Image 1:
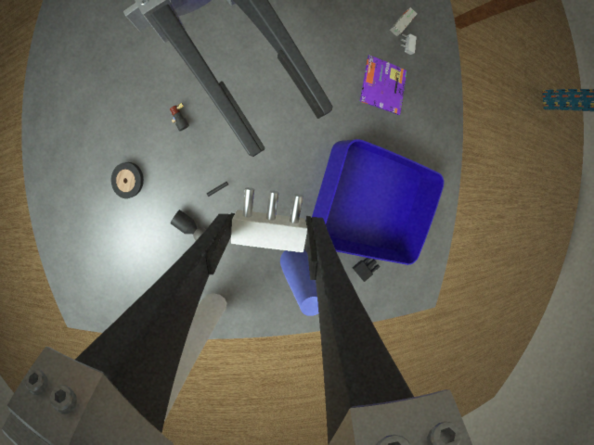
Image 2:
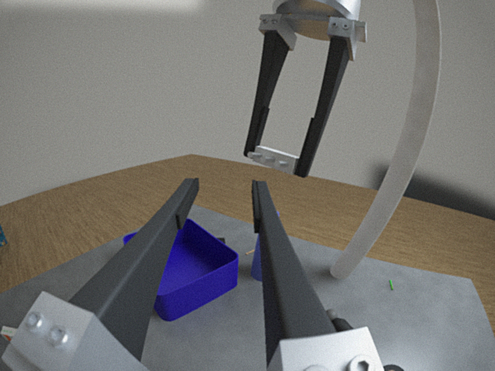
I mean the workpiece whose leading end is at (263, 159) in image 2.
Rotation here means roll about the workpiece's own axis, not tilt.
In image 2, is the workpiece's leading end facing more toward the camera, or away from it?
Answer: toward
